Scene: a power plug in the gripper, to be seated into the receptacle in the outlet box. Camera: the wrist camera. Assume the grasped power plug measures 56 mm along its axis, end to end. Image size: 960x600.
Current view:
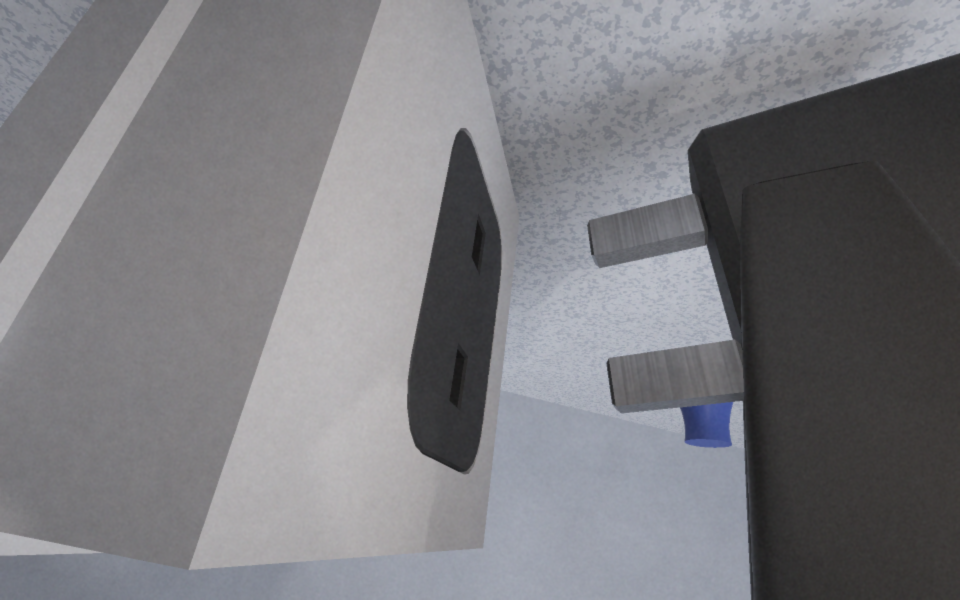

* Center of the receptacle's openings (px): [469, 306]
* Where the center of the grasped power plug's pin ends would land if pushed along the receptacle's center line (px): [469, 306]
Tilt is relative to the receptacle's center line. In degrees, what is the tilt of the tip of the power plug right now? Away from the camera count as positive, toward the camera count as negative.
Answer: +7°
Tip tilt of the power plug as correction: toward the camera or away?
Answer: As correction, the tip should be tilted 7° toward the camera.
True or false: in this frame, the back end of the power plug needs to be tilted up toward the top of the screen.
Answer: False
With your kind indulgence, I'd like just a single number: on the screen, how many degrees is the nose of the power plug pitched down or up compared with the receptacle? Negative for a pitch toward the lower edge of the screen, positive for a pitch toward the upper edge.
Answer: -12°
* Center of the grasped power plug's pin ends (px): [600, 310]
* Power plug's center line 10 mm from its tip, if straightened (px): [676, 312]
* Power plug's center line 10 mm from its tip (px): [675, 296]
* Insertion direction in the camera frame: [-0.97, -0.02, 0.25]
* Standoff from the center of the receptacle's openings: 19.1 mm
